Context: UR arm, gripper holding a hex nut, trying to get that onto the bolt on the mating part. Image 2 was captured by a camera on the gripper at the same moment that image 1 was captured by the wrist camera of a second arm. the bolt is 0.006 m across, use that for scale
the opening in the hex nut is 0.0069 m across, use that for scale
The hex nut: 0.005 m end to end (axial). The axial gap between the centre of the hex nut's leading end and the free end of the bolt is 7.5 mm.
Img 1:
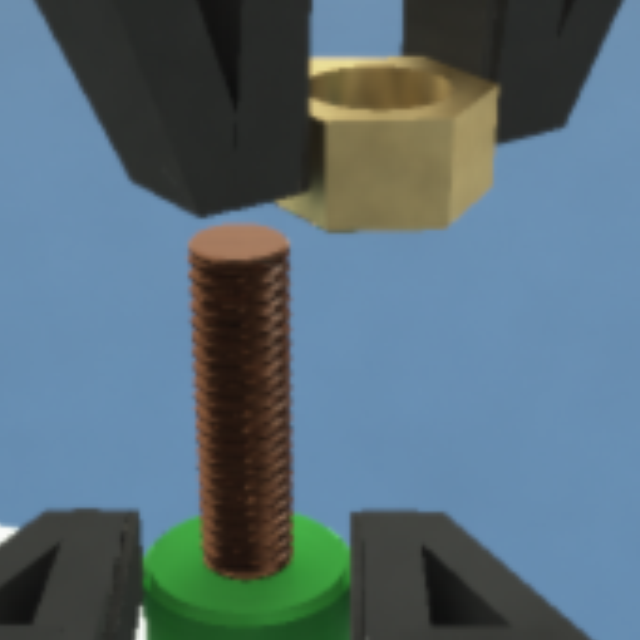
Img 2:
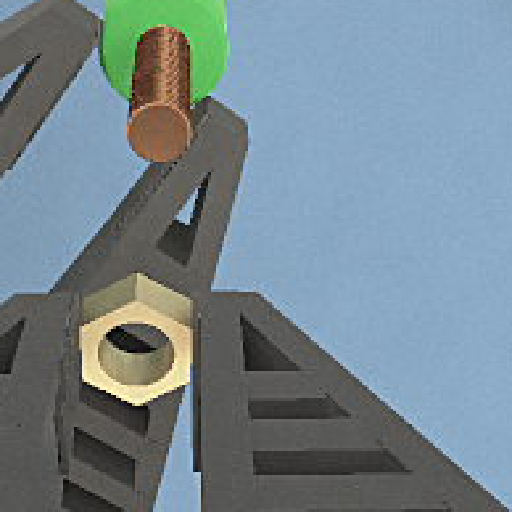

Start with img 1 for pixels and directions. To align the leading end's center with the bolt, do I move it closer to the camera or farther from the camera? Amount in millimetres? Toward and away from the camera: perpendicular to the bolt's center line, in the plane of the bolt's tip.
farther, 13.6 mm
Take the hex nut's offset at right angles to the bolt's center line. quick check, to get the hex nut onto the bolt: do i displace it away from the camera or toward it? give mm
away from the camera, 13.6 mm
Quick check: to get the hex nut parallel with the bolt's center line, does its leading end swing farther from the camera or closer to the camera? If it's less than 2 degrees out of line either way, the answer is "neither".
neither
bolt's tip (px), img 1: (238, 241)
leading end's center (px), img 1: (375, 196)
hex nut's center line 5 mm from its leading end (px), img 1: (377, 89)
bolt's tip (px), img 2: (158, 133)
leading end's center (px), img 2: (138, 323)
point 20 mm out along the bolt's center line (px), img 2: (153, 242)
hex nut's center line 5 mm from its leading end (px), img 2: (136, 354)
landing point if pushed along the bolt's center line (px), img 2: (140, 281)
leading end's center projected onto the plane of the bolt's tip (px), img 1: (372, 343)
